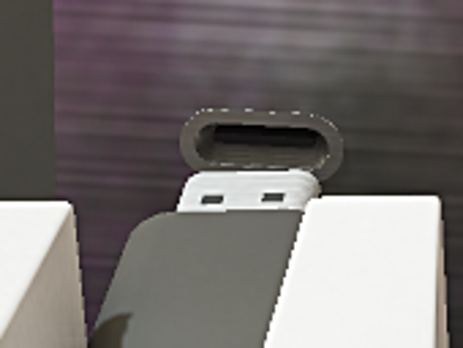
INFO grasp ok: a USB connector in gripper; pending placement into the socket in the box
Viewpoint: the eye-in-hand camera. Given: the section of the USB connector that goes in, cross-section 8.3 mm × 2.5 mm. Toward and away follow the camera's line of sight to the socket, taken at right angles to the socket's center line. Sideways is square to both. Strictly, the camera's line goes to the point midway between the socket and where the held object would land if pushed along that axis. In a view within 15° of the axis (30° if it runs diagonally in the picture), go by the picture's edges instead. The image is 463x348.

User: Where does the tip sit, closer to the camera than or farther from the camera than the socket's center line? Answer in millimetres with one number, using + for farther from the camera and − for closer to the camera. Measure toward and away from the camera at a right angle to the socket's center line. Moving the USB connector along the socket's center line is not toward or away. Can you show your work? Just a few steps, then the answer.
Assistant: Tip at (253, 187), socket at (261, 146)
Gap along the axis ≈ 7.8 mm
Pushed straight in, it lands at (274, 129)
Its miss has a component of 20.0 px closer to the camera
Scale that way ≈ 13.84 px/mm
Offset = 20.0 / 13.84 = 1.4 mm
=> -1.4
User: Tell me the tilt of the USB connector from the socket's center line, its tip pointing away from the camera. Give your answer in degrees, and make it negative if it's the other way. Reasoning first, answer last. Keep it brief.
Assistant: If it were straight, the USB connector would be seen about 30° from end-on
It's seen about 33° from end-on
Its tail end leans 33 - 30 = 3° farther from the camera, so its tip points closer to the camera
=> -3
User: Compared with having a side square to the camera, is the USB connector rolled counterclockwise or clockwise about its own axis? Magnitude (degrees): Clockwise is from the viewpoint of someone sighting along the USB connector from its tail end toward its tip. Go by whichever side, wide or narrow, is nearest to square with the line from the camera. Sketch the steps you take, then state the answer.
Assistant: Across its tip, its midline runs from (186, 189) to (319, 185)
Square to the camera, that would run from (188, 170) to (317, 203)
So it's rolled about 18° counterclockwise
=> 18° counterclockwise
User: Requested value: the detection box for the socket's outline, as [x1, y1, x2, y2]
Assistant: [195, 122, 327, 169]
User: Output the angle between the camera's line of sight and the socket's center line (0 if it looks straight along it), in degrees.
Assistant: 29
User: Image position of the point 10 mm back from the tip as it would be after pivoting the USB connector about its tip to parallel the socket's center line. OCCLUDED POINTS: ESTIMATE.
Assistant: (221, 273)
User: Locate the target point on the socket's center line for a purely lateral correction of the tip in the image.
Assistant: (239, 204)
